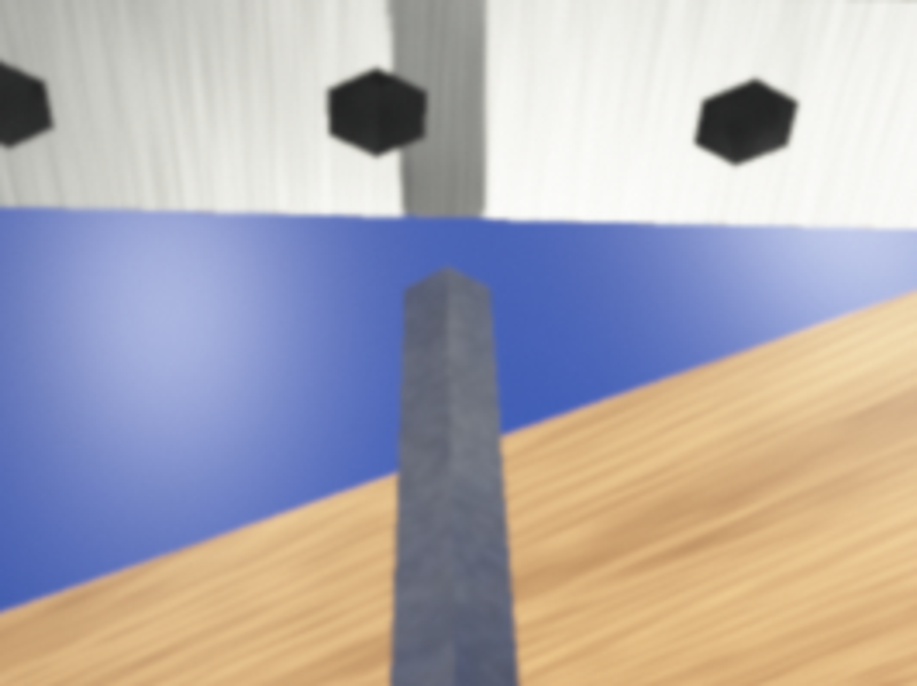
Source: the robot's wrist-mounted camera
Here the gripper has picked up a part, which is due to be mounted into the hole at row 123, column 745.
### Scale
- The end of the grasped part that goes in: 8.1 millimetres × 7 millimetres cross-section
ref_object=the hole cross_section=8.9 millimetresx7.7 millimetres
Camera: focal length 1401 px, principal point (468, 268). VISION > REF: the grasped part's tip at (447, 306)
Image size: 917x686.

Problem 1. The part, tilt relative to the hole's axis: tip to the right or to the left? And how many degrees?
2.6° left
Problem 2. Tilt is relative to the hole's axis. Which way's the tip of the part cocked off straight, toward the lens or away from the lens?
Away
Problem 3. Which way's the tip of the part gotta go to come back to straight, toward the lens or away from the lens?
Toward
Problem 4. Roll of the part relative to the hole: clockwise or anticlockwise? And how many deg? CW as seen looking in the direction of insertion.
2.5° anticlockwise
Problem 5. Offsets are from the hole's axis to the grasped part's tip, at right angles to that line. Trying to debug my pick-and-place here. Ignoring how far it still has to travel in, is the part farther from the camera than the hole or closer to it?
Farther
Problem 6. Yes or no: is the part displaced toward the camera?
No
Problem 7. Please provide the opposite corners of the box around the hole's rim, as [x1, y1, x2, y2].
[693, 79, 798, 165]
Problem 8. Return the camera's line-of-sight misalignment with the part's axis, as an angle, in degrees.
29.8
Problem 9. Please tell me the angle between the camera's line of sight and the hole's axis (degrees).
39.1
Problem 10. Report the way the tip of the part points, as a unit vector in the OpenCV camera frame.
[-0.02, -0.47, 0.88]
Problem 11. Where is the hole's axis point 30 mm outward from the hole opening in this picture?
(821, 415)
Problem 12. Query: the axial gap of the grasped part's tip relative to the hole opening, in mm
5.5
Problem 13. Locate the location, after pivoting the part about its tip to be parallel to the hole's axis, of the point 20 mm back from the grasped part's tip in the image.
(448, 502)
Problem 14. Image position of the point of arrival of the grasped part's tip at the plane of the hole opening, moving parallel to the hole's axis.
(447, 260)
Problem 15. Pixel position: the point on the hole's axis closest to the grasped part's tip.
(757, 167)
